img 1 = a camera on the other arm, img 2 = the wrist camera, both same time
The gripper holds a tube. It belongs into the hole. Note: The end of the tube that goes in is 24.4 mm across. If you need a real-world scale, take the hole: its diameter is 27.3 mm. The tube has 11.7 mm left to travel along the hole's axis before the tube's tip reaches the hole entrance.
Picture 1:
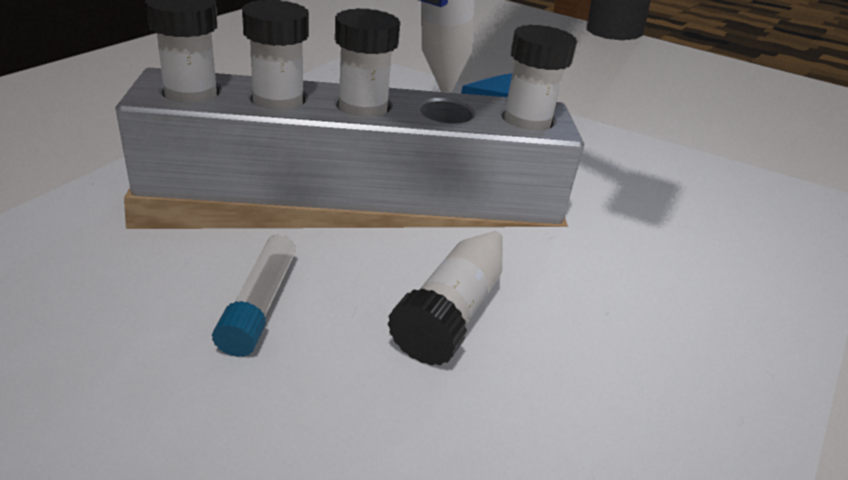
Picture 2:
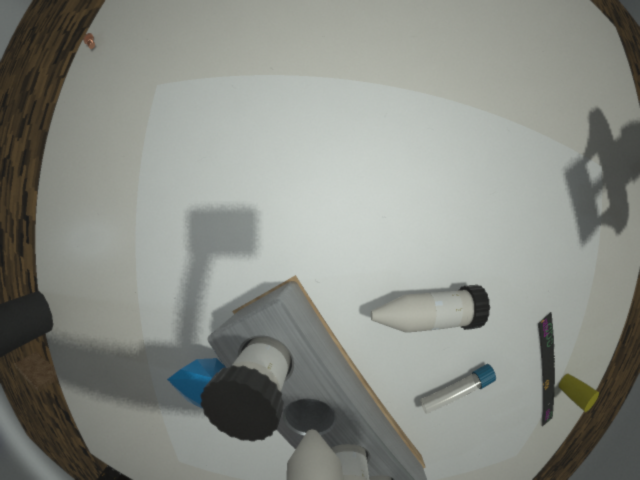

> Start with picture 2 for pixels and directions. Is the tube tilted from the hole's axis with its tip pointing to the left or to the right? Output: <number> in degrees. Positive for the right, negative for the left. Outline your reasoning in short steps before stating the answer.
Tip at x=312, y=433
20 mm back along its center line: x=313, y=462
If it were straight, that would be at x=309, y=460
The difference has a component of 5.2 px to the right
At about 2.21 px/mm, that's 5.2 / 2.21 = 2.4 mm
Its rear end leans asin(2.4 / 20) = 7° that way, so its tip points to the left
Final answer: -7
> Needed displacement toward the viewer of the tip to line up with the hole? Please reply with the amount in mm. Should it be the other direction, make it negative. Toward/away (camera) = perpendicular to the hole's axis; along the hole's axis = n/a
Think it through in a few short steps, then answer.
Picture 2: tip at x=312, y=433, hole at x=309, y=418
Picture 1: tip at x=446, y=90, hole at x=446, y=110
Let g be the gap along the axis, d the offset away from picture 2's camera, and s the offset to the right in picture 2
s ≈ 2.3 mm
In picture 2 it looks 8.0 mm out along the axis: 0.67 g + 0.75 d - 0.01 s = 8.0
In picture 1 it looks -1.5 mm across the axis (right is positive): -0.87 d - 0.49 s = -1.5
Solving: g = 11.5 mm, d = 0.4 mm
Final answer: 0.4
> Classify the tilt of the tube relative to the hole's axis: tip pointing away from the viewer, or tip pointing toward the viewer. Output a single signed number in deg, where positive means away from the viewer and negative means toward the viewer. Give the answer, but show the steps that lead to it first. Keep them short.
If it were straight, the tube would be seen about 45° from end-on
It's seen about 49° from end-on
Its rear end leans 49 - 45 = 4° away from the viewer, so its tip points toward the viewer
Final answer: -4
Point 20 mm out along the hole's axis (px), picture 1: x=451, y=73
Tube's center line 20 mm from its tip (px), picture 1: x=446, y=52
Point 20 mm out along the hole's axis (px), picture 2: x=306, y=443
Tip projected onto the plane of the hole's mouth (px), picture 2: x=313, y=419
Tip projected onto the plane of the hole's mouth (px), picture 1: x=443, y=111
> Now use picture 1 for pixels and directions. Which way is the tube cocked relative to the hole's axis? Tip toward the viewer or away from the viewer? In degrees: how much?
4° away
